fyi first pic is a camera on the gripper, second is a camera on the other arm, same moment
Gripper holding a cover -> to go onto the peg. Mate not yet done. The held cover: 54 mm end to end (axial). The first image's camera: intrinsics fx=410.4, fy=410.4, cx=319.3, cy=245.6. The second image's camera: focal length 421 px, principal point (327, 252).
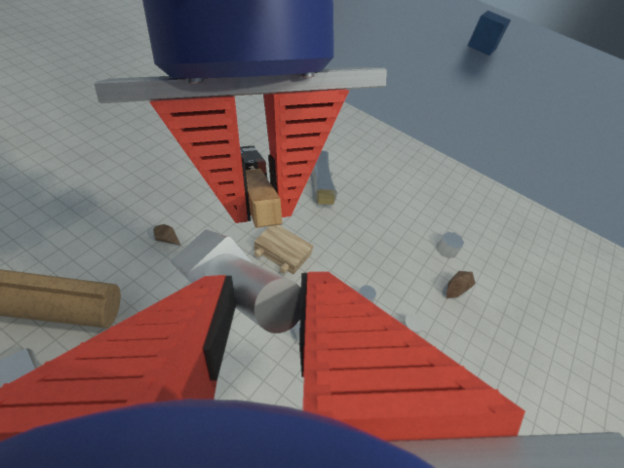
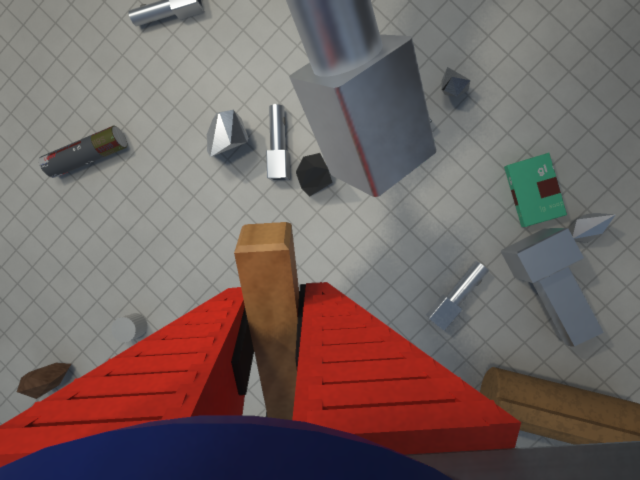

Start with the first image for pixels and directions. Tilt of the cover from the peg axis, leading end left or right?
left

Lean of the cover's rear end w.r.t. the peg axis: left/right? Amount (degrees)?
right, 18°

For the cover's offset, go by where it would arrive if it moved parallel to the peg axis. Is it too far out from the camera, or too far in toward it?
Too far out from the camera, 8.9 mm.

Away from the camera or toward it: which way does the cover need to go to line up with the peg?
toward

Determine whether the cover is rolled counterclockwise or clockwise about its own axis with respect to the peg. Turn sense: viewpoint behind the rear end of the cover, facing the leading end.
counterclockwise

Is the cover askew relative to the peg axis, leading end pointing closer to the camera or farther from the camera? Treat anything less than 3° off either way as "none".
farther

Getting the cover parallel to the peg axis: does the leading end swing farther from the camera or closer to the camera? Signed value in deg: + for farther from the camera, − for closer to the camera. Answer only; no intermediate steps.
-9

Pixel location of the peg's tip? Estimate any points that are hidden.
(268, 214)

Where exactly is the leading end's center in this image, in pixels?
(204, 261)

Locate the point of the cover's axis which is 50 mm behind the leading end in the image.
(272, 301)

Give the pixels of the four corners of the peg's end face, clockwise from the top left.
(255, 204), (278, 201), (280, 223), (257, 226)

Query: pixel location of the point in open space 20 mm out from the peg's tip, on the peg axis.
(277, 233)

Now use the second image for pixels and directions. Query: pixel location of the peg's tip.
(263, 233)

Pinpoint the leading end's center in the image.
(381, 163)

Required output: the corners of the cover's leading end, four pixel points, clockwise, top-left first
(329, 175), (385, 133), (439, 151), (376, 199)

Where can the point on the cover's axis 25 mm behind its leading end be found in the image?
(337, 26)

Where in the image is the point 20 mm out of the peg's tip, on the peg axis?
(245, 117)

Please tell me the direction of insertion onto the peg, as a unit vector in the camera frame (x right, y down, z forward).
[0.05, 0.84, 0.53]

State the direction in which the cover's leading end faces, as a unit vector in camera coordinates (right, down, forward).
[0.35, 0.68, 0.64]

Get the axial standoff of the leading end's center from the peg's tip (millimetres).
7.4 mm

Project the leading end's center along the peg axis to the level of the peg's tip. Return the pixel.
(381, 199)

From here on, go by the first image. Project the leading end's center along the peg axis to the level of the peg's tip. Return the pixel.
(204, 252)
